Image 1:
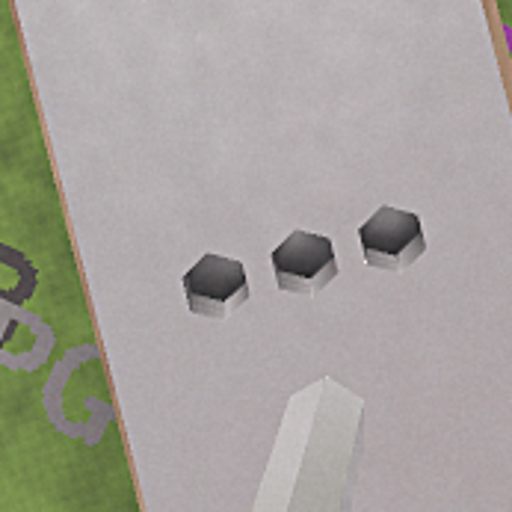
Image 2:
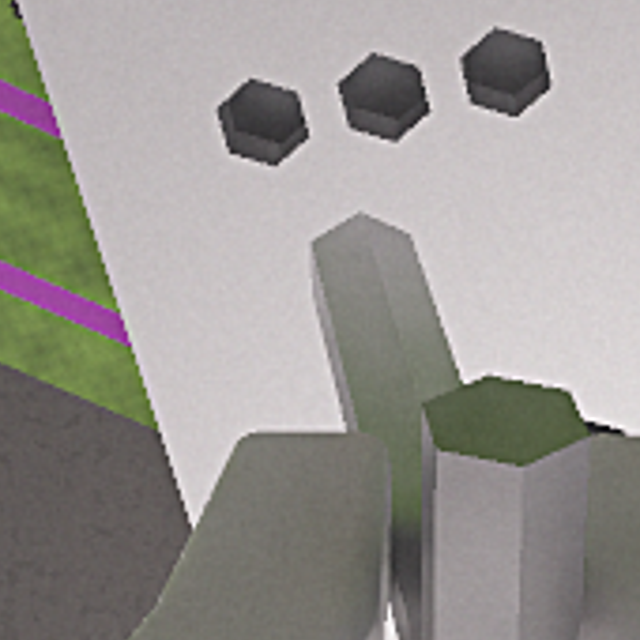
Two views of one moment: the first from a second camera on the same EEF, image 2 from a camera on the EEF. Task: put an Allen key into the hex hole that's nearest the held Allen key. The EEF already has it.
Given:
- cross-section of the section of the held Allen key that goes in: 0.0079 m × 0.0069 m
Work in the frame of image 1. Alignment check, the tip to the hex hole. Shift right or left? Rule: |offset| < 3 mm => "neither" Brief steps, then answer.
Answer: Tip at (328, 417), hex hole at (304, 263)
Gap along the axis ≈ 35.4 mm
Pushed straight in, it lands at (306, 269)
Its miss has a component of 0.6 px right
Scale that way ≈ 8.67 px/mm
Offset = 0.6 / 8.67 = 0.1 mm
Final answer: neither

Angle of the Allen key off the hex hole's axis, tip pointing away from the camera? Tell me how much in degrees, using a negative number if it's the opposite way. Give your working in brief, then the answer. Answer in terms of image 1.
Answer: Tip at (328, 417)
10 mm back along its center line: (315, 465)
If it were straight, that would be at (336, 472)
The difference has a component of 9.2 px closer to the camera
At about 11.46 px/mm, that's 9.2 / 11.46 = 0.8 mm
Its rear end leans asin(0.8 / 10) = 5° that way, so its tip points farther from the camera
Final answer: 5

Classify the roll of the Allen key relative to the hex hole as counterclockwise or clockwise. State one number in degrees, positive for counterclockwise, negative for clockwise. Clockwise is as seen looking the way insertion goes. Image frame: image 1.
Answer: -13

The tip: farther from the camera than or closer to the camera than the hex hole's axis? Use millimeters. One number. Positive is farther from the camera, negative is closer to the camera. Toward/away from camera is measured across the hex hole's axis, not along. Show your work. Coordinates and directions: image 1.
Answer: Image 1: tip at (328, 417), hex hole at (304, 263)
Image 2: tip at (360, 260), hex hole at (384, 97)
Let g be the gap along the axis, d the offset away from image 1's camera, and s the offset to the right in image 1
s ≈ 0.1 mm
In image 1 it looks 13.6 mm out along the axis: 0.36 g + 0.93 d = 13.6
In image 2 it looks 11.2 mm out along the axis: 0.34 g - 0.91 d + 0.23 s = 11.2
Solving: g = 35.4 mm, d = 0.9 mm
Final answer: 0.9

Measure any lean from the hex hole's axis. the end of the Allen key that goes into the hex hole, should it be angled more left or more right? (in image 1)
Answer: left

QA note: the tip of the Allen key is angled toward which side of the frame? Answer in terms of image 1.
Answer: Right

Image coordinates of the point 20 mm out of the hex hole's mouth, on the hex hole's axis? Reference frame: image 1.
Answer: (315, 338)

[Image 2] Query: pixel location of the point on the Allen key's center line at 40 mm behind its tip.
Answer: (463, 606)

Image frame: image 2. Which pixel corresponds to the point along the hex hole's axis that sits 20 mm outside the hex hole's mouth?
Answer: (373, 186)

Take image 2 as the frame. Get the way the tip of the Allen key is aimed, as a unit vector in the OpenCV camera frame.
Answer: [-0.22, -0.49, 0.85]

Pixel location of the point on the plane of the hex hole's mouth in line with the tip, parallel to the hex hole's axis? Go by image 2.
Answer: (382, 89)
